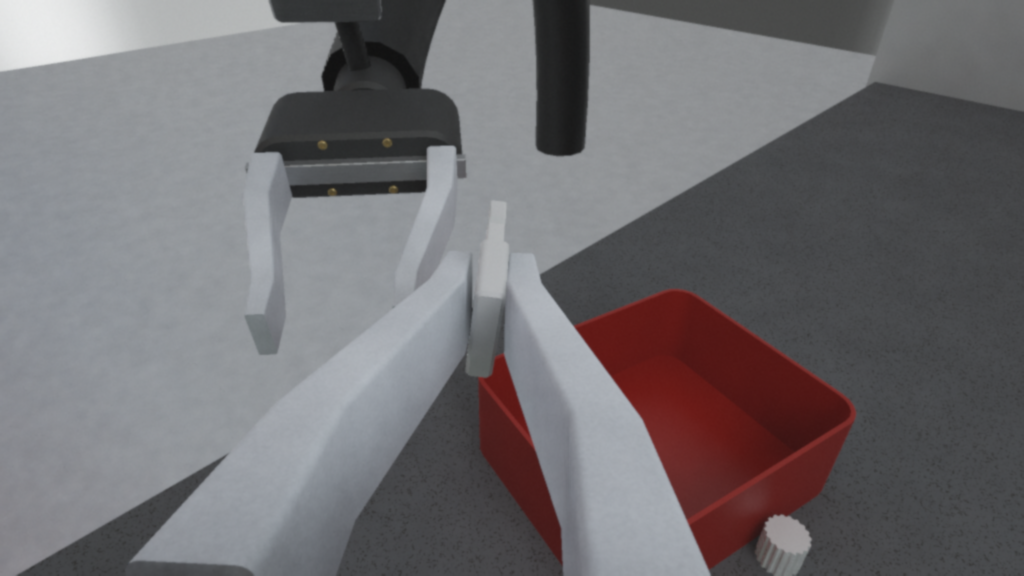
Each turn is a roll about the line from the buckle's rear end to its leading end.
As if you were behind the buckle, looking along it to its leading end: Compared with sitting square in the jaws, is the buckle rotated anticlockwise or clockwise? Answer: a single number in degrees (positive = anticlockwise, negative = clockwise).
-7
